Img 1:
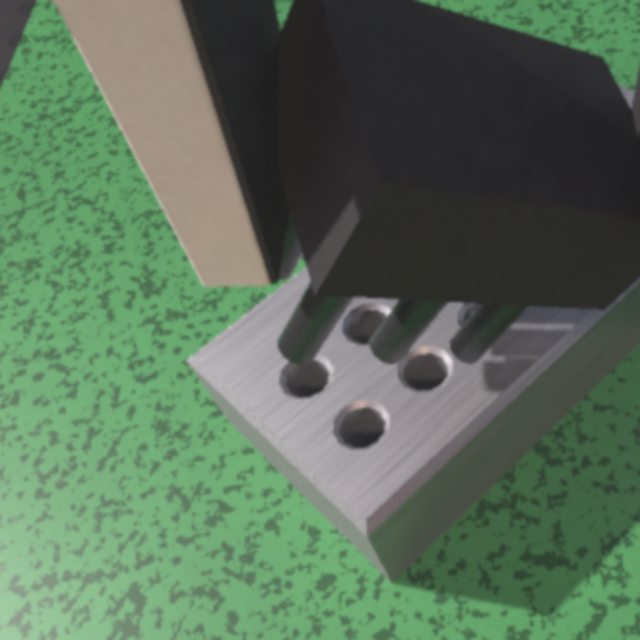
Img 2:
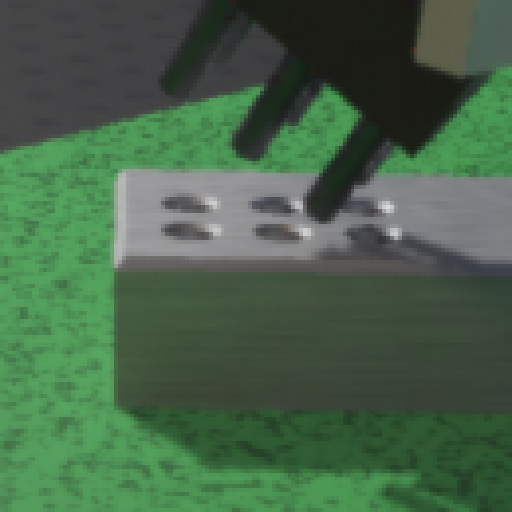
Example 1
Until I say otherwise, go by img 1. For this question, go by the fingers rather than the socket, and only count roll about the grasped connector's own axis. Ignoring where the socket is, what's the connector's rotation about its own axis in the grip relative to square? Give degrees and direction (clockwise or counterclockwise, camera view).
20° counterclockwise

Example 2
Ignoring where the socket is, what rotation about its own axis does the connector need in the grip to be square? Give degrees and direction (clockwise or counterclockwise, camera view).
20° clockwise

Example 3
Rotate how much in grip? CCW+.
-20°

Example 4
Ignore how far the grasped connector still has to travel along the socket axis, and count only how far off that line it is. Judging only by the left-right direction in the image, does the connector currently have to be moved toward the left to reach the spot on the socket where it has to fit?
No

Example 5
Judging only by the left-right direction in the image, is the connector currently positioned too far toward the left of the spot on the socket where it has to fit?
Yes

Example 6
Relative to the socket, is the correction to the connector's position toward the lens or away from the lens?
Away from the lens

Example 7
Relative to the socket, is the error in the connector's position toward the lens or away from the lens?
Toward the lens

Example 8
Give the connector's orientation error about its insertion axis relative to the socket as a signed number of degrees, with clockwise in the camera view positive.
25°

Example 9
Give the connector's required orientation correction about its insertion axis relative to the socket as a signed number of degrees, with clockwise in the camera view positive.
-25°

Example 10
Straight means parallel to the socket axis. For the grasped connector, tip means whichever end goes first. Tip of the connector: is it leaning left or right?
Left.

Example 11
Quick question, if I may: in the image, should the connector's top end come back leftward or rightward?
It should come back 34° leftward.
